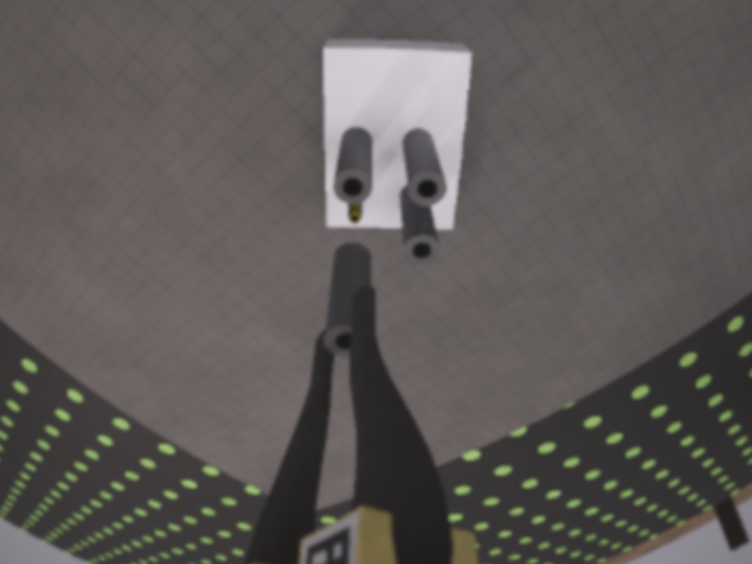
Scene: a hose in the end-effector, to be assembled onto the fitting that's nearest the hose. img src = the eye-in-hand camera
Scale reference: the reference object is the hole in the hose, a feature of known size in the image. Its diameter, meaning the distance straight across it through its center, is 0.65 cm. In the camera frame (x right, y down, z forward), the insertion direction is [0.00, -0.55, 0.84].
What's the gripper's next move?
It's lined up and straight, so guide it straight on.

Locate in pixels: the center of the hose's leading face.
(352, 257)

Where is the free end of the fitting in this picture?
(354, 218)

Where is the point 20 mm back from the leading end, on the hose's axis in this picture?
(350, 298)

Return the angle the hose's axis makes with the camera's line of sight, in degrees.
36

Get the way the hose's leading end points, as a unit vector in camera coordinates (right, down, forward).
[0.00, -0.55, 0.83]

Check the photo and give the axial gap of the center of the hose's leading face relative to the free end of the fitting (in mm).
23.8

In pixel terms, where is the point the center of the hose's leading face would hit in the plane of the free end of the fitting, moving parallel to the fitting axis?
(355, 218)
